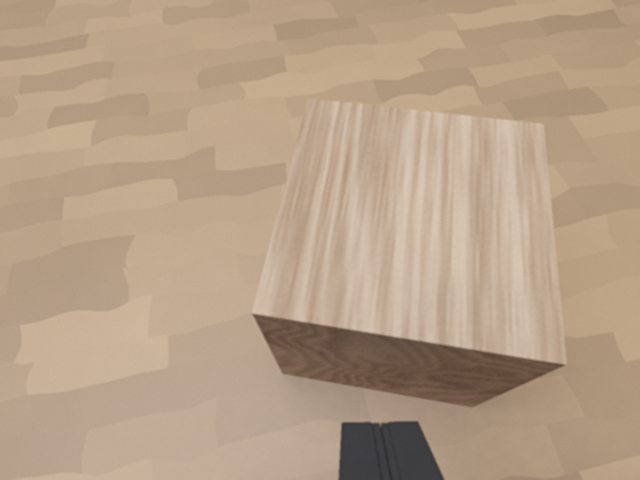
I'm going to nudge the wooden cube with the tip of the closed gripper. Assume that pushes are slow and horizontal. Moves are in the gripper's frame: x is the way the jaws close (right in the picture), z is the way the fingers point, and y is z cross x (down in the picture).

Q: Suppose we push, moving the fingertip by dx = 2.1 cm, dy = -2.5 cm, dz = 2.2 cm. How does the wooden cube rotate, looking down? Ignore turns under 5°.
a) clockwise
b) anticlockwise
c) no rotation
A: b
